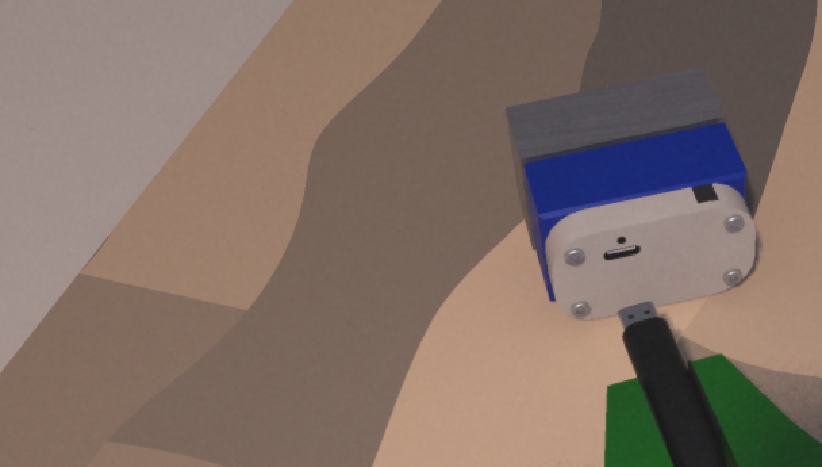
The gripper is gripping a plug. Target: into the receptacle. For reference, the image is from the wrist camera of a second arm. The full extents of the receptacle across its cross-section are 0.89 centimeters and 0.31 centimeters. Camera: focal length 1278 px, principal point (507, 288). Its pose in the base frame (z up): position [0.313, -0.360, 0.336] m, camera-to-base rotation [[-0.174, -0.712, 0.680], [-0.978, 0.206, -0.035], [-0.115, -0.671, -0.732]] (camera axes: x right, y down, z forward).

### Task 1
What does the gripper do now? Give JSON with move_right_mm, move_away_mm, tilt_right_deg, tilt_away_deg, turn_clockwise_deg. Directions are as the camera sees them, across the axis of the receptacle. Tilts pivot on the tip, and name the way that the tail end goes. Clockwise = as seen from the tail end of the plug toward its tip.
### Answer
{"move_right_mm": 1.2, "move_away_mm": 0.2, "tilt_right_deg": -3, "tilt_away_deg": 0, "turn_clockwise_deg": 2}
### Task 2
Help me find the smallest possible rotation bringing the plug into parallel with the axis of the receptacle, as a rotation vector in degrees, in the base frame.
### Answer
[0, 0, -3]
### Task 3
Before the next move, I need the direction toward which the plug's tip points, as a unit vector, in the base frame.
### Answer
[1.00, 0.05, -0.01]
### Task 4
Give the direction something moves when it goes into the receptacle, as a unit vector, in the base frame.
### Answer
[1.00, 0.00, 0.00]
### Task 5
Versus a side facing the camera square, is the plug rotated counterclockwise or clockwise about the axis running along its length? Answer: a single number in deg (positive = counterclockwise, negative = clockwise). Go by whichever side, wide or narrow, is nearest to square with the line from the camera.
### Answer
-10
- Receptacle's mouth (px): (622, 252)
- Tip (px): (635, 307)
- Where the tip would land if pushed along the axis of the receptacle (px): (617, 253)
